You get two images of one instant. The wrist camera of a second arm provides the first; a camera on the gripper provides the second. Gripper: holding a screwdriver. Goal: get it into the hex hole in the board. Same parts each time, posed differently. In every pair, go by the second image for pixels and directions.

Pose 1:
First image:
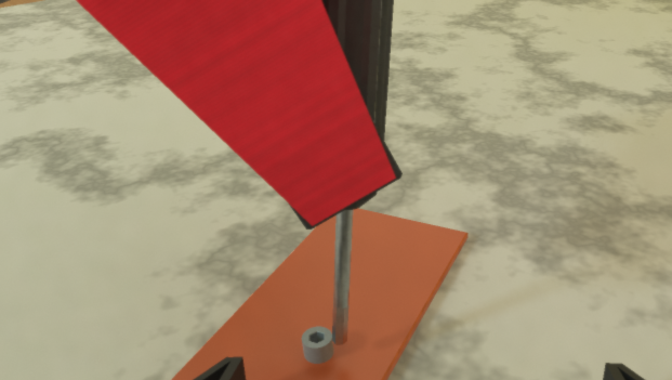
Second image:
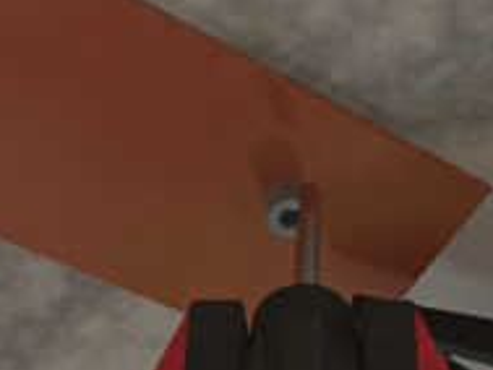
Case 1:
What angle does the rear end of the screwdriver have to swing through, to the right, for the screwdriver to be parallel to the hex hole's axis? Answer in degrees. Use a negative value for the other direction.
8

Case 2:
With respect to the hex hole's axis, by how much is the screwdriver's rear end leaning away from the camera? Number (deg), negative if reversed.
-9

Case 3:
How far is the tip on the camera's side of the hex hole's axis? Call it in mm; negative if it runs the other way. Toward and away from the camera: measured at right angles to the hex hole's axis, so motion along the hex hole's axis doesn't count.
4

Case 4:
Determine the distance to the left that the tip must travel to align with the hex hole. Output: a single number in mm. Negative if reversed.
4
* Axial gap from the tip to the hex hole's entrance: 0 mm

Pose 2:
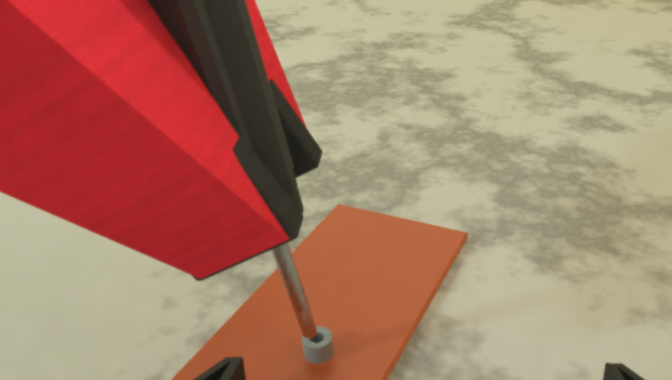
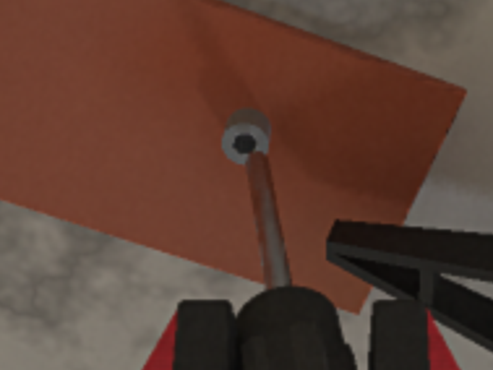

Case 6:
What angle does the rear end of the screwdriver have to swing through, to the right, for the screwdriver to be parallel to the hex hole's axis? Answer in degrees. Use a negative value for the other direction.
-11

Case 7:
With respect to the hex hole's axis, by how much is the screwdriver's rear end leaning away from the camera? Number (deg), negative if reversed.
2

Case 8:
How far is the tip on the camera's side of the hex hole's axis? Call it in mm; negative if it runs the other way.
0

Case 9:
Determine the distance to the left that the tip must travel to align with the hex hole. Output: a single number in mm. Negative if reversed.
2
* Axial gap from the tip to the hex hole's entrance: 3 mm

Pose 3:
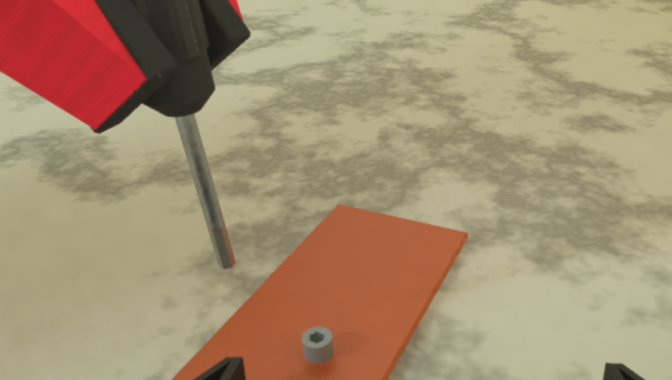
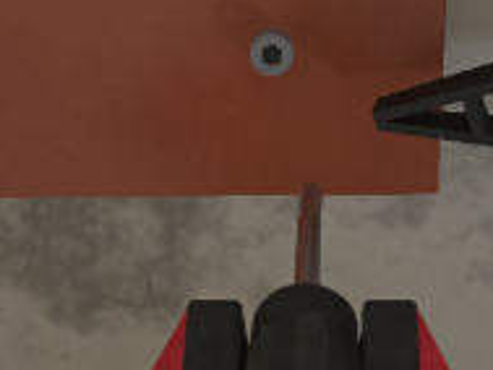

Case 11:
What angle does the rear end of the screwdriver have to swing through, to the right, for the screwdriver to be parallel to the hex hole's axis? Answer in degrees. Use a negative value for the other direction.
1

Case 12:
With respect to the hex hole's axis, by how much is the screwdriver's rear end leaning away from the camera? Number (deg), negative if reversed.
4

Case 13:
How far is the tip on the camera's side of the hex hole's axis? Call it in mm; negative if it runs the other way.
-15

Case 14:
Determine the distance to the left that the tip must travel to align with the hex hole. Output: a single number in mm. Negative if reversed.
7
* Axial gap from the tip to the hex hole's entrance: 21 mm

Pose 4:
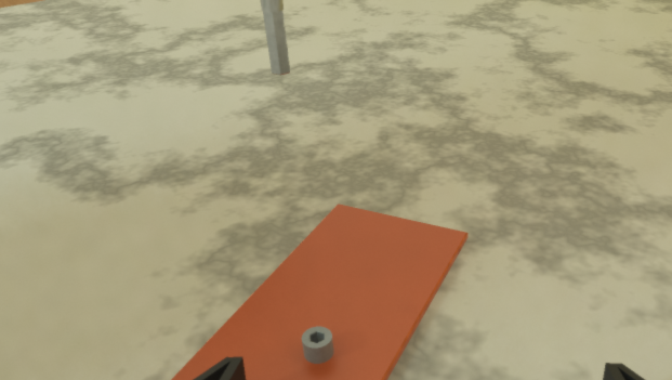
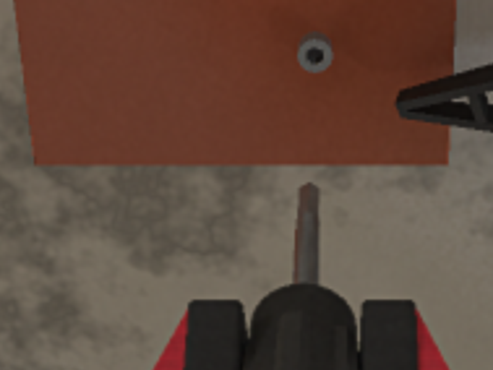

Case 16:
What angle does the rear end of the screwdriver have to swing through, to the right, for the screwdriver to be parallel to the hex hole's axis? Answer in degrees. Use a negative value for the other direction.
0

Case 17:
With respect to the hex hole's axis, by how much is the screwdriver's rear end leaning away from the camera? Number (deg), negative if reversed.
0

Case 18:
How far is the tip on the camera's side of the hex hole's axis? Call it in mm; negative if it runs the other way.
0

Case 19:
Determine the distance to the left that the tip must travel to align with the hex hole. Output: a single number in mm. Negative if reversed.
0
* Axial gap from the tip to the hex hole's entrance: 62 mm

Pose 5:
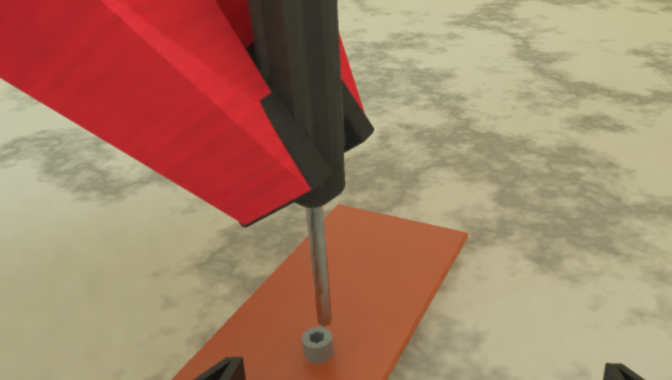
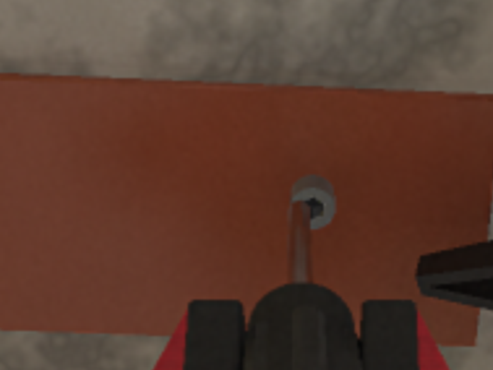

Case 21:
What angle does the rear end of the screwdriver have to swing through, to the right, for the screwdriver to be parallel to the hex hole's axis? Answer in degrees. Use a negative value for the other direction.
-1

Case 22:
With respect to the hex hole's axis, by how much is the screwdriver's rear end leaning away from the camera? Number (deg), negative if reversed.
-2

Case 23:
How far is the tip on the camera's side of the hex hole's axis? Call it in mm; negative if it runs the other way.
1

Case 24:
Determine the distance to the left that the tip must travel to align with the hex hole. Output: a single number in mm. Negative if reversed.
-2
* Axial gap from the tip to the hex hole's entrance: 3 mm

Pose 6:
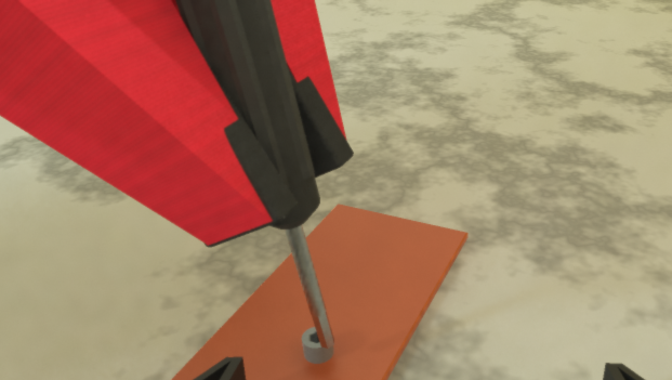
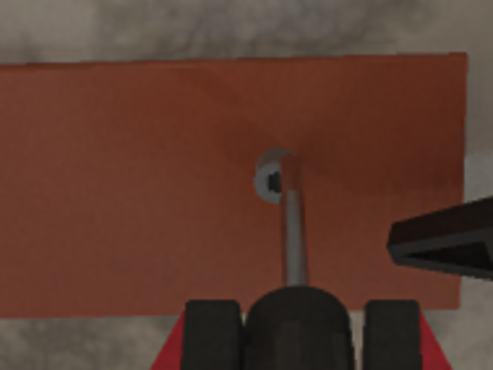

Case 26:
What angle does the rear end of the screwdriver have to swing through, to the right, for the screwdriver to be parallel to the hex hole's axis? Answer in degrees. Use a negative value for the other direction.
-4

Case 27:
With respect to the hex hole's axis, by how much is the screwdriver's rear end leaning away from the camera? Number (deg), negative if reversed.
6

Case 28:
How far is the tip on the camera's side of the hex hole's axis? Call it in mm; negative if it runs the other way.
5

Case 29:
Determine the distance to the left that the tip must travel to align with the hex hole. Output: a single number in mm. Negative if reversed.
2
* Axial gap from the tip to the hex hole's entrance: 1 mm
